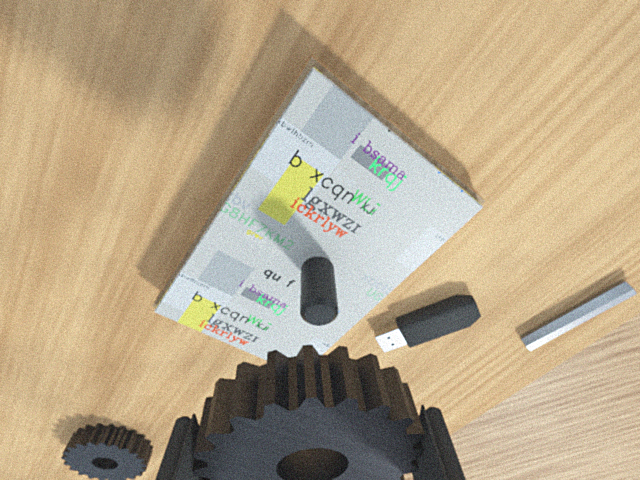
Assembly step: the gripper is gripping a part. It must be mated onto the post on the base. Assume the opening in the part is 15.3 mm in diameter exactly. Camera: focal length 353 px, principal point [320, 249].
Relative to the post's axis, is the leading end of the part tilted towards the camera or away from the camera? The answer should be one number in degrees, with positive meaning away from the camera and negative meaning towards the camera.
0
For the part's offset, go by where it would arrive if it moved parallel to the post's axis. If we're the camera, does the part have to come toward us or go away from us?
away from us
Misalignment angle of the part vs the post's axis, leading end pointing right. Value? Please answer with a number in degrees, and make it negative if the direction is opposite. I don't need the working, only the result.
-3
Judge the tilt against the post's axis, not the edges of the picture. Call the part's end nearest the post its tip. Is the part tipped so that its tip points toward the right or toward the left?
Its tip points toward the left.
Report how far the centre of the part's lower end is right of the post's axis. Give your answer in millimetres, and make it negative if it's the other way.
-3.4
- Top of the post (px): [319, 315]
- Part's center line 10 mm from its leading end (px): [312, 459]
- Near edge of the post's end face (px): [319, 304]
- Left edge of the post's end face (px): [304, 315]
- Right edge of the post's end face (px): [334, 315]
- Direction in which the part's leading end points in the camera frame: [-0.08, -0.55, 0.83]
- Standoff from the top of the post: 34.1 mm
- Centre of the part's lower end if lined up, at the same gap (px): [323, 417]
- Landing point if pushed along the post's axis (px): [308, 312]
